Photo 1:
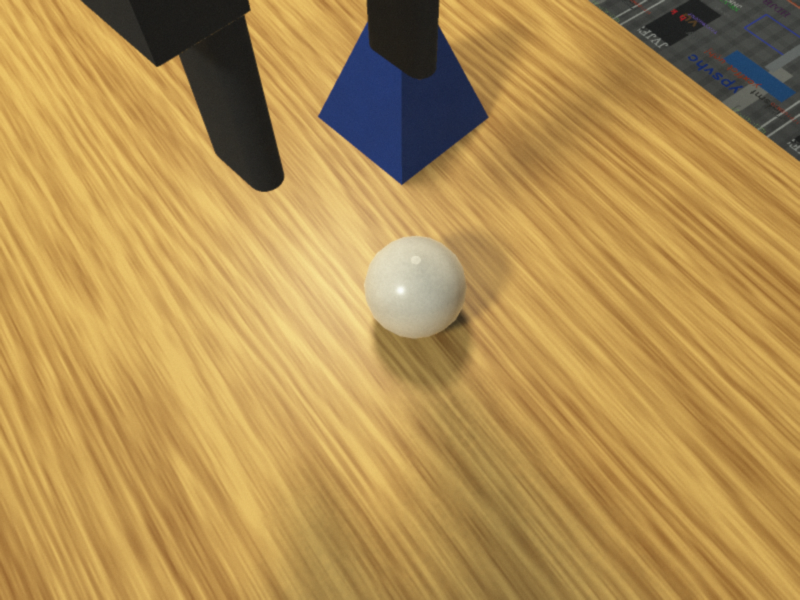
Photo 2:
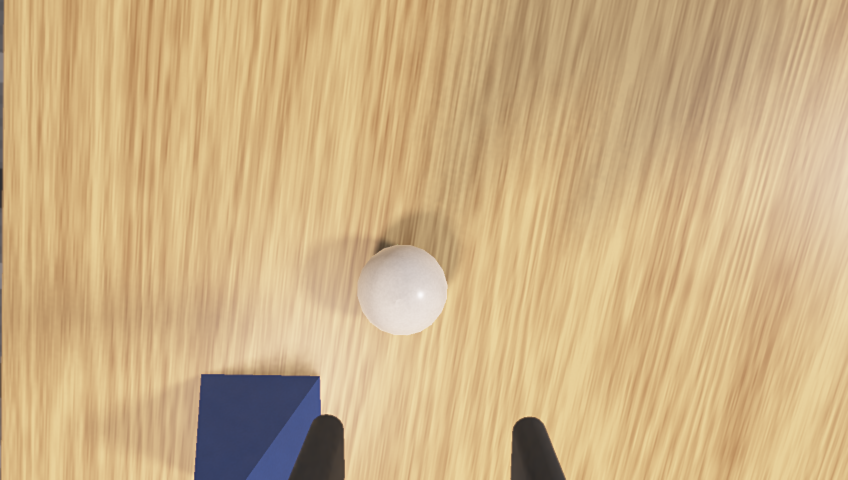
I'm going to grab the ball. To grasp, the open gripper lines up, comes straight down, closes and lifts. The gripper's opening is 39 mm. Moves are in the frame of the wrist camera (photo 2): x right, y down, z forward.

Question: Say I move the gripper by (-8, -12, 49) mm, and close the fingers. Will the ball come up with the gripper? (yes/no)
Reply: no
